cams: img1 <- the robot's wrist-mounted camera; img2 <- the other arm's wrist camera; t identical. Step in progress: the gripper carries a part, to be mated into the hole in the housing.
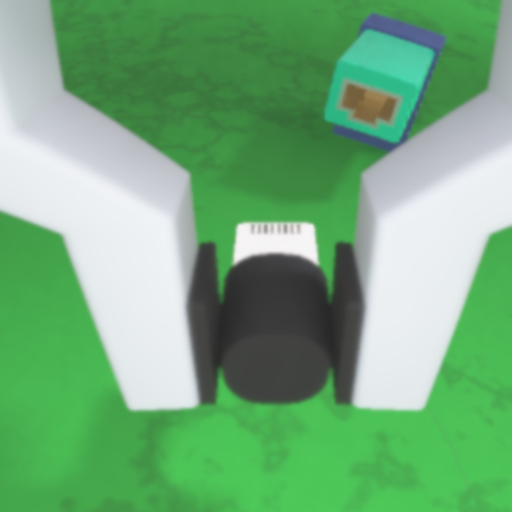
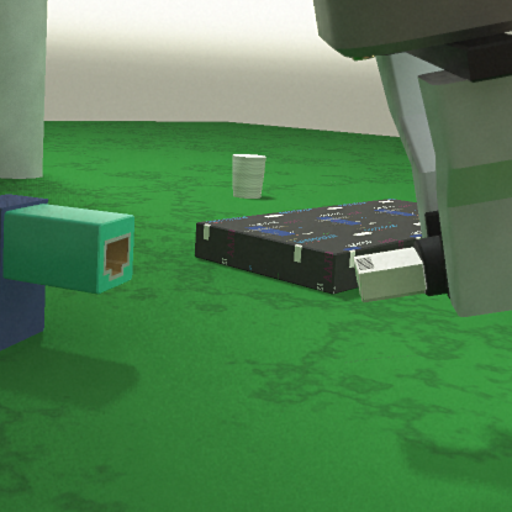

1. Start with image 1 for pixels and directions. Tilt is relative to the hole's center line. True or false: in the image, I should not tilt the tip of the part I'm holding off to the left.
True

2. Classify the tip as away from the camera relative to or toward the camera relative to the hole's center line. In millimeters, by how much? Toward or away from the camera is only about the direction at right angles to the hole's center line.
3 mm toward

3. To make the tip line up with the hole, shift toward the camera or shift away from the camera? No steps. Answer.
Away

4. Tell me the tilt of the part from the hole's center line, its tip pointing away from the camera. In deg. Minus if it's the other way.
17.3

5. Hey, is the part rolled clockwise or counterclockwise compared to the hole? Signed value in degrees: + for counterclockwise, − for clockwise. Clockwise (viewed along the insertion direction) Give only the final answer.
9.6

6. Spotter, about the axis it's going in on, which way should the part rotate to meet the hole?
Clockwise
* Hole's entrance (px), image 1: x=368, y=102
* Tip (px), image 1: x=275, y=240
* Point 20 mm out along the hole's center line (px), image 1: x=349, y=134
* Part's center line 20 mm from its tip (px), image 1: x=275, y=308
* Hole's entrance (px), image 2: x=117, y=253
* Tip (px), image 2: x=357, y=277
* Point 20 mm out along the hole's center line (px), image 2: x=183, y=263
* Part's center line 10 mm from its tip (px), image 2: x=399, y=271
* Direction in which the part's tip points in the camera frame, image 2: [-0.98, 0.17, 0.10]
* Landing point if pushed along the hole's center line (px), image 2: x=114, y=243
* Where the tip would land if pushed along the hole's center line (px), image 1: x=365, y=90
